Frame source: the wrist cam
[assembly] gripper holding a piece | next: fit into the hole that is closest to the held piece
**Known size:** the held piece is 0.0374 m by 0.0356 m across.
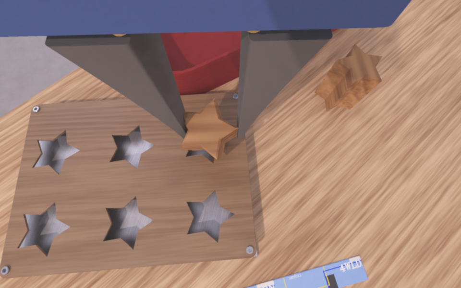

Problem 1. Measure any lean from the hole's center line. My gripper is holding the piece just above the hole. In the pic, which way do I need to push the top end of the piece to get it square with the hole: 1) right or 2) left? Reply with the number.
1
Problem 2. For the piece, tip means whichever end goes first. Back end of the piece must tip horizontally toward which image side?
Right
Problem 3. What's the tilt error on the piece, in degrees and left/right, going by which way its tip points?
6° right
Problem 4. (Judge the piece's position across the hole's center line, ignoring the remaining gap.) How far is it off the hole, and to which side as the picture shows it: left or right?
9 mm to the right
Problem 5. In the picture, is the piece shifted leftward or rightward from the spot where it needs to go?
It's shifted rightward.
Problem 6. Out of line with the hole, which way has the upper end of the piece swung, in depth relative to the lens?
Toward the lens
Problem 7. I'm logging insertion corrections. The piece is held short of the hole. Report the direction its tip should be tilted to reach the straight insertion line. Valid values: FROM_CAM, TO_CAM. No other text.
TO_CAM
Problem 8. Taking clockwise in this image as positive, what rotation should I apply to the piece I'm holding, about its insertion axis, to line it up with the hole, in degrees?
-2°
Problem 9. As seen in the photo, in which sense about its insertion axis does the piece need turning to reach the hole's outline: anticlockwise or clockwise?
anticlockwise
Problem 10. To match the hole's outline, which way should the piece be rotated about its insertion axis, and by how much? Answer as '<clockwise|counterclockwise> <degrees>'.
counterclockwise 2
